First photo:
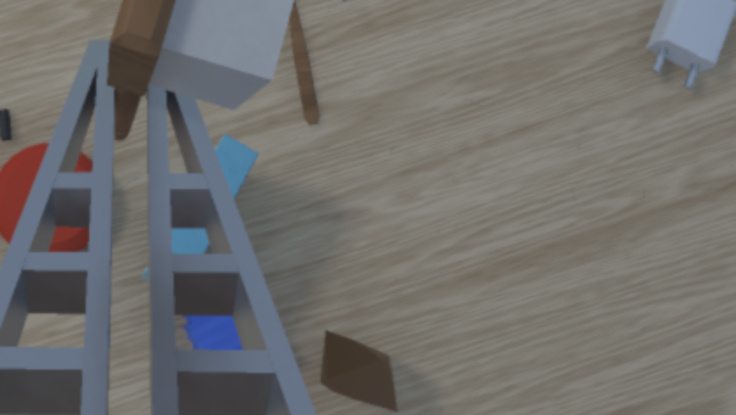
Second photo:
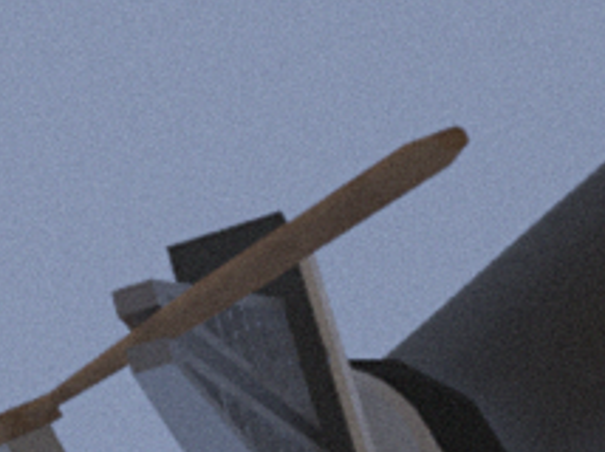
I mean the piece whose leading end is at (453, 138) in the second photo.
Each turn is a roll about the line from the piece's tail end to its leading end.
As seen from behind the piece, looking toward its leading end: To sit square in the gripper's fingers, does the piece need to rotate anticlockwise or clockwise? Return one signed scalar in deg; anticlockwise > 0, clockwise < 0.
16
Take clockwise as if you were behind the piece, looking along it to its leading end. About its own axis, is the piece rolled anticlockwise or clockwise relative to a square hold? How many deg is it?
16° clockwise
